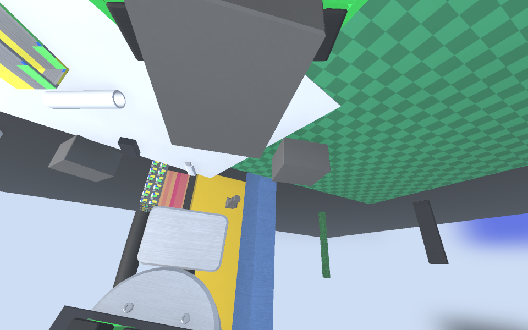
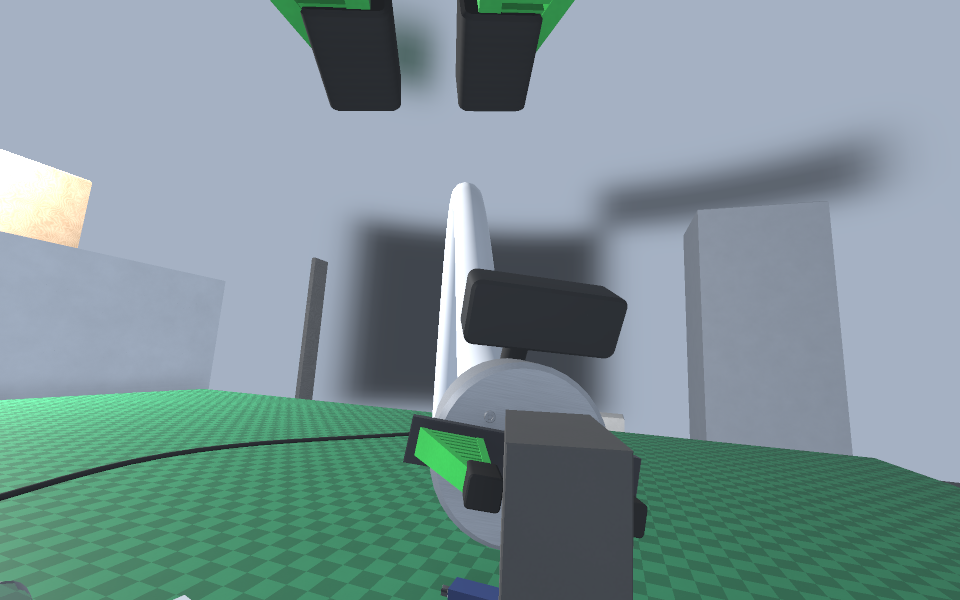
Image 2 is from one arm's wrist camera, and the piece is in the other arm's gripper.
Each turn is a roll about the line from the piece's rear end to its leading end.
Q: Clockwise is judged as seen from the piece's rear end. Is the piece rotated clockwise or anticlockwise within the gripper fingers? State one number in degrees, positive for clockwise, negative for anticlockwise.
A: 9
